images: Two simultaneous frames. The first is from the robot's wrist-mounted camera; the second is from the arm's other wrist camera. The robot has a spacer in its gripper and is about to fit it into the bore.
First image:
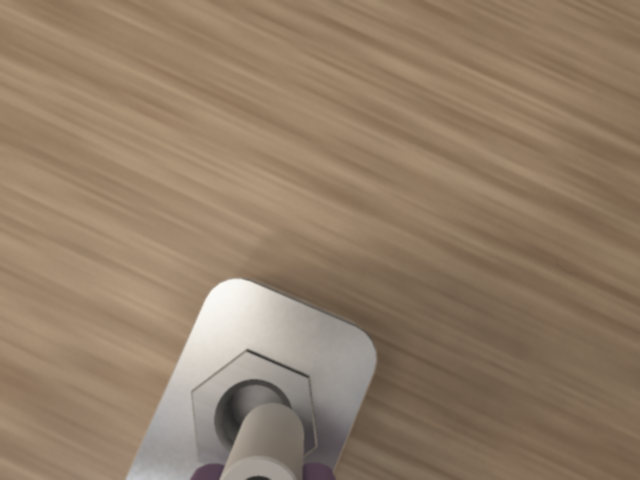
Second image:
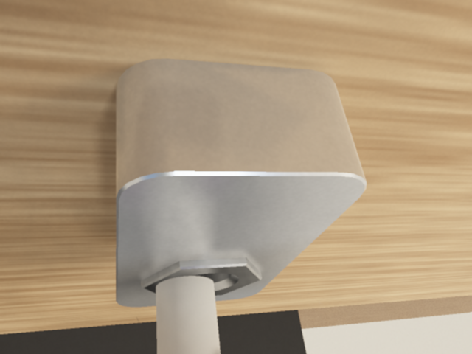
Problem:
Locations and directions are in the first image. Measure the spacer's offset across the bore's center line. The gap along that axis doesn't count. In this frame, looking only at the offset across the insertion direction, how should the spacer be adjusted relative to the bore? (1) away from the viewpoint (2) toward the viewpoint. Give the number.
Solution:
2
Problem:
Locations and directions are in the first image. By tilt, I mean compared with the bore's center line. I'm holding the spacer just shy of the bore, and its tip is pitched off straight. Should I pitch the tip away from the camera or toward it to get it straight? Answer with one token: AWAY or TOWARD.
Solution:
AWAY
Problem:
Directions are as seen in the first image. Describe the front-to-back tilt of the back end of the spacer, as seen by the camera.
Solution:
Leaning away from the camera
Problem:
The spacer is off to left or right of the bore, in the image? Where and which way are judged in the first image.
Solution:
Right
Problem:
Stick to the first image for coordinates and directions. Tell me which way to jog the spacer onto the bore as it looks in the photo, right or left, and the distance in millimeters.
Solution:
Left, 4.5 millimeters
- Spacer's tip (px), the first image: (272, 435)
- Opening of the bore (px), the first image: (253, 419)
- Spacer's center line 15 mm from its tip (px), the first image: (265, 465)
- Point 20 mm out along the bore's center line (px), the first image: (240, 451)
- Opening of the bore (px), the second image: (204, 283)
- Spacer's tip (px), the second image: (184, 285)
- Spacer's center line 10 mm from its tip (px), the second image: (187, 331)
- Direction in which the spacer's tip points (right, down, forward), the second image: [-0.12, -0.84, 0.52]
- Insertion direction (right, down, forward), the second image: [-0.13, -0.87, 0.47]
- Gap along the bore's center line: 0.5 mm
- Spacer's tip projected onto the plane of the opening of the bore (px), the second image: (184, 283)
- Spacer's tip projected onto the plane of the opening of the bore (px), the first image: (272, 434)
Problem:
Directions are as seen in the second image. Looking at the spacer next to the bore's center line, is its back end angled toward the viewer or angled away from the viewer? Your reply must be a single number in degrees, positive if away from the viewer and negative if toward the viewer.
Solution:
-3
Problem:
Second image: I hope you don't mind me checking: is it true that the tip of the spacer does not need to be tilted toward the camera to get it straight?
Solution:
No
